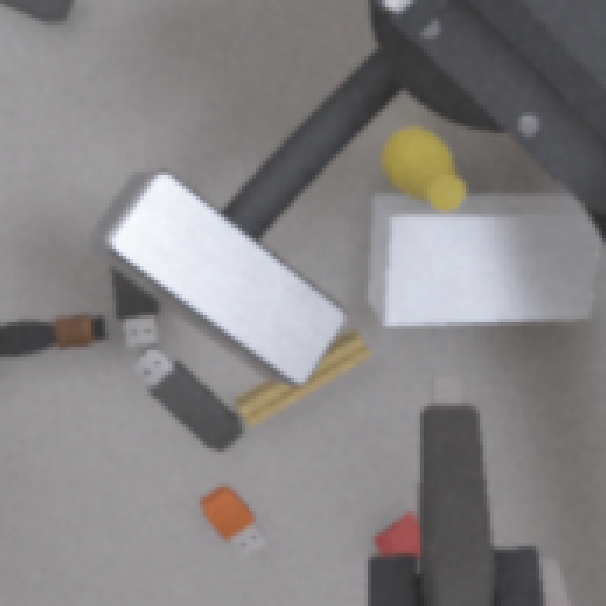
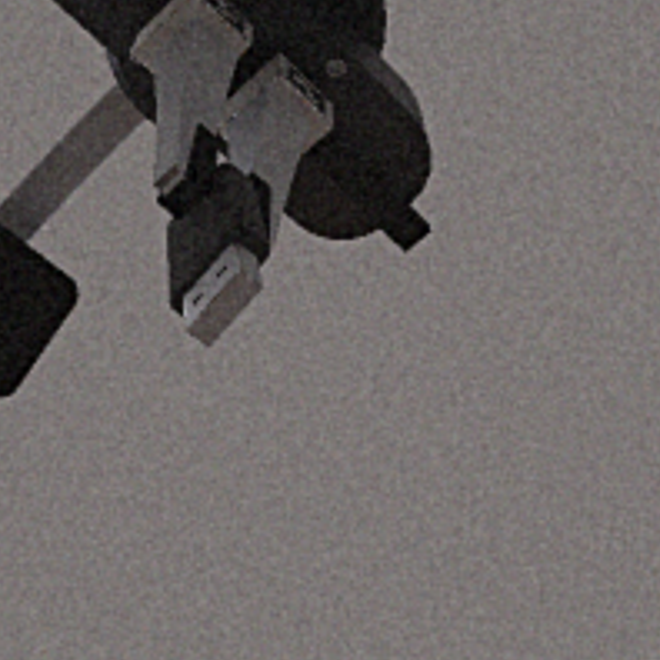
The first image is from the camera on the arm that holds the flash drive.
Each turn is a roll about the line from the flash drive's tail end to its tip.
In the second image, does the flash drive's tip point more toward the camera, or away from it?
toward
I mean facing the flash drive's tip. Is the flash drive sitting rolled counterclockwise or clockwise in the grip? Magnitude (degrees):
4 deg counterclockwise
